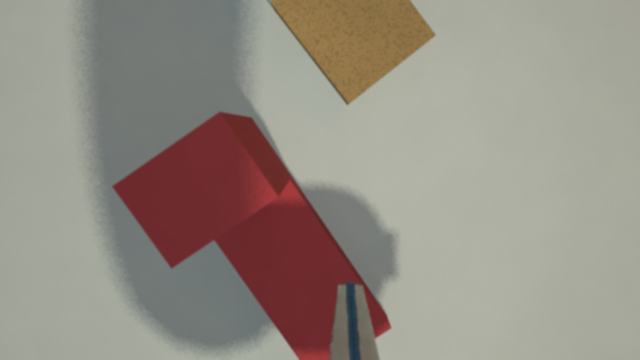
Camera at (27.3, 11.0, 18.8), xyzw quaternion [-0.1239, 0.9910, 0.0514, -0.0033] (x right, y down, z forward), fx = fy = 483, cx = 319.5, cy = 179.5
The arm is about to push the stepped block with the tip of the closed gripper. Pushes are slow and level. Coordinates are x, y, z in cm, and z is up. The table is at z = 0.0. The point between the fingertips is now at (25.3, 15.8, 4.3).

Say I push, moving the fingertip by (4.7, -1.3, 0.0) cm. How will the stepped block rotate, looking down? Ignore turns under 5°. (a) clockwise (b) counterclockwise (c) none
c

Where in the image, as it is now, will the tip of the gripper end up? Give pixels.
(211, 218)

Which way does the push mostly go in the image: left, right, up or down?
left

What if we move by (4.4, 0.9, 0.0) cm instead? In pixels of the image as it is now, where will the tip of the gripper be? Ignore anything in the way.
(205, 288)

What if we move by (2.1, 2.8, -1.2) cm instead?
(267, 345)

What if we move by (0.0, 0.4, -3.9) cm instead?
(341, 271)

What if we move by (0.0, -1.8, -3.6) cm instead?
(355, 219)

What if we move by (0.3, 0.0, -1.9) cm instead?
(337, 275)

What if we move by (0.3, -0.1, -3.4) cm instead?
(337, 260)
